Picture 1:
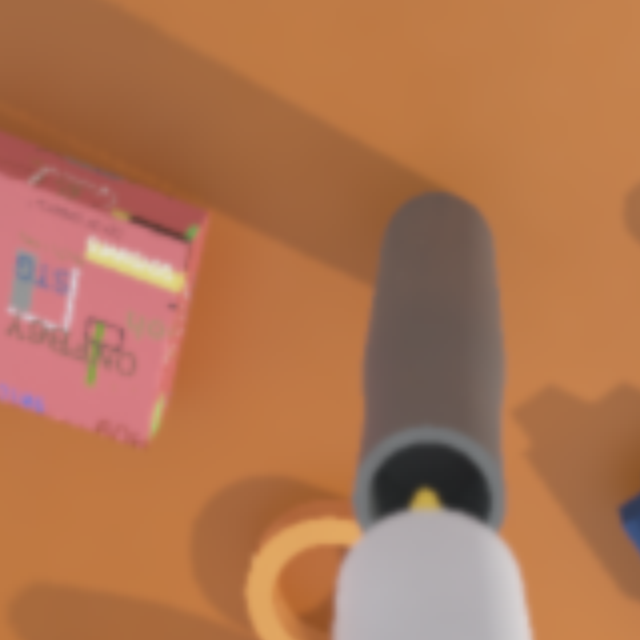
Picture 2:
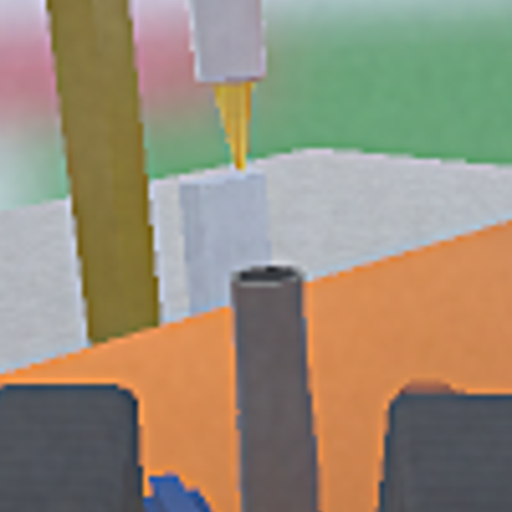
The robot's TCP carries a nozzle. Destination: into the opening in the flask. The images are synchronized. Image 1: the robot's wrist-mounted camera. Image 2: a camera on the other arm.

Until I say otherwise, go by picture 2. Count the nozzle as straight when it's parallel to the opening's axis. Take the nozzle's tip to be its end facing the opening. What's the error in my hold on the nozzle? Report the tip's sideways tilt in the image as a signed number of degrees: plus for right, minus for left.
2°
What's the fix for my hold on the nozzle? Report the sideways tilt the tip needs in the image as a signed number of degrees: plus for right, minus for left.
-2°
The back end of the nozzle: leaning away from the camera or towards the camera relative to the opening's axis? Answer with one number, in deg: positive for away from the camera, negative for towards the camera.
1
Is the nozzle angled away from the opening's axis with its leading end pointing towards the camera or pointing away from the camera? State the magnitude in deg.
towards, 1°
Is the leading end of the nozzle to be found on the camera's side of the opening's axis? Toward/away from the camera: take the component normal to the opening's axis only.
yes
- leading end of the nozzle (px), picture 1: (425, 499)
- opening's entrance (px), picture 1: (429, 503)
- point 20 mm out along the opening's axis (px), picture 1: (427, 574)
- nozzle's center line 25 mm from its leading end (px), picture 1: (430, 615)
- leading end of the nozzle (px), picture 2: (241, 171)
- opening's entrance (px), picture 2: (266, 274)
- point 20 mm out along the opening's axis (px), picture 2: (261, 196)
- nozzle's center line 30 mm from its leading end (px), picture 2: (228, 38)
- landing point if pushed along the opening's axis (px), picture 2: (249, 287)
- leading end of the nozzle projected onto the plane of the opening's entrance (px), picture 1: (429, 403)
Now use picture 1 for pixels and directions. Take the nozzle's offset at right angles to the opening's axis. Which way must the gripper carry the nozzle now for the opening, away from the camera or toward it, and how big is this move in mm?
Away from the camera, 12 mm.
